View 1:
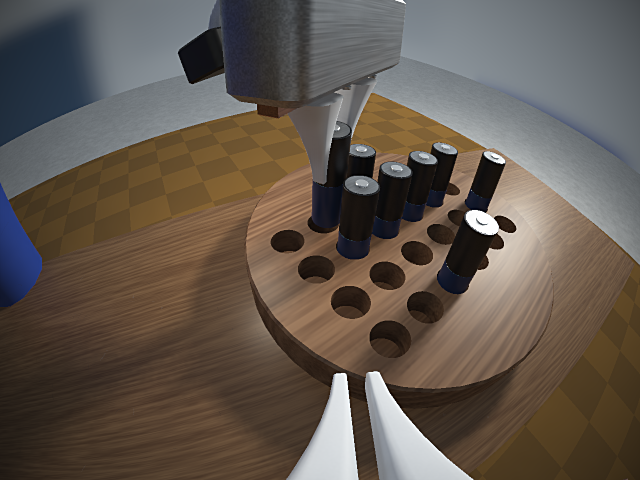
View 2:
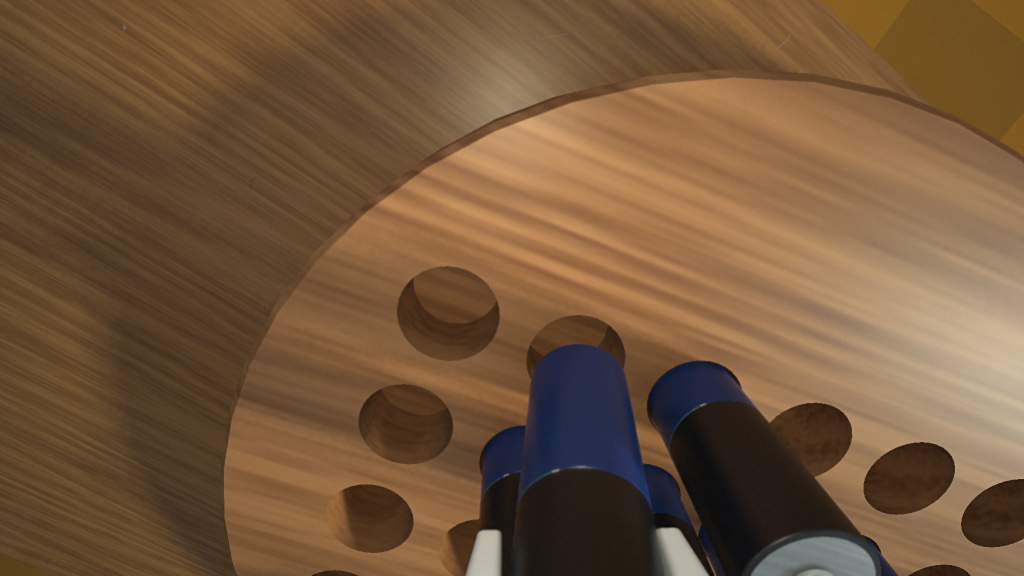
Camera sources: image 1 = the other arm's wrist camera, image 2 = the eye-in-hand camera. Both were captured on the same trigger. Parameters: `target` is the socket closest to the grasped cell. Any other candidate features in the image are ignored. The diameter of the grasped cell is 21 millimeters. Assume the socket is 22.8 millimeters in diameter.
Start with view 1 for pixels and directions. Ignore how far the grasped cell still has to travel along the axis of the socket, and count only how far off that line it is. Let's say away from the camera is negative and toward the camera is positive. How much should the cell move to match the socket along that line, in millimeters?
-1.3 mm
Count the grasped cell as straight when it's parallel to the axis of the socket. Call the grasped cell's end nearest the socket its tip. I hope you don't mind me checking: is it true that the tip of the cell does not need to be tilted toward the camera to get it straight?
No
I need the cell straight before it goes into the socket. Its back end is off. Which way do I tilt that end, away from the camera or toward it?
Away from the camera.
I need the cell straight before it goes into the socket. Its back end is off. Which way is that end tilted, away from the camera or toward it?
Toward the camera.
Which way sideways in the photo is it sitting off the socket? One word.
right
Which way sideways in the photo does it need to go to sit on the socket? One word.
left
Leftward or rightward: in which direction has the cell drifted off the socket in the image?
Rightward
